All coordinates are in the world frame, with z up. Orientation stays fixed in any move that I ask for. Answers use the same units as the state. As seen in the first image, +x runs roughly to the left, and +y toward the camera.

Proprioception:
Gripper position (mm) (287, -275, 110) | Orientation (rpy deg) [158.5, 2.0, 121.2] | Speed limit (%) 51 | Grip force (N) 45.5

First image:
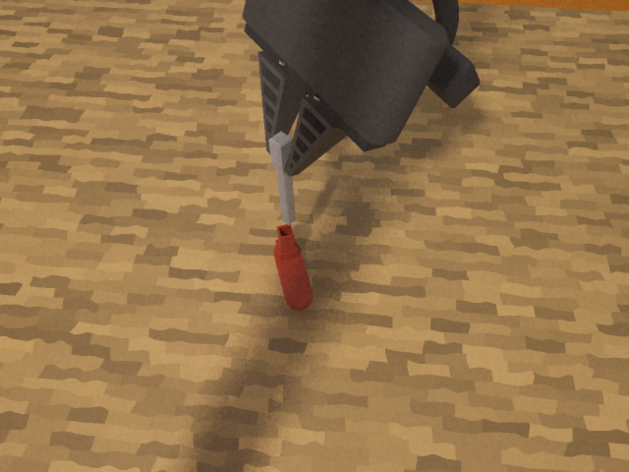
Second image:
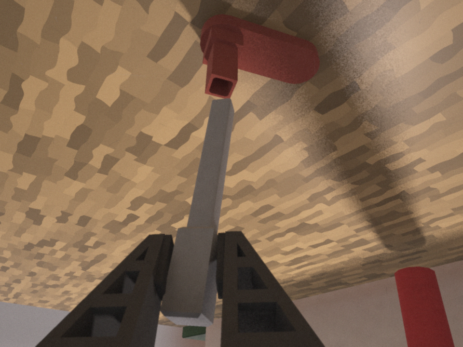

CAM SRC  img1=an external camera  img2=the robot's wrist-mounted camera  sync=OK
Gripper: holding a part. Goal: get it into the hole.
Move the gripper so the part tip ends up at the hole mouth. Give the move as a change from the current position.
(3, 0, -15)
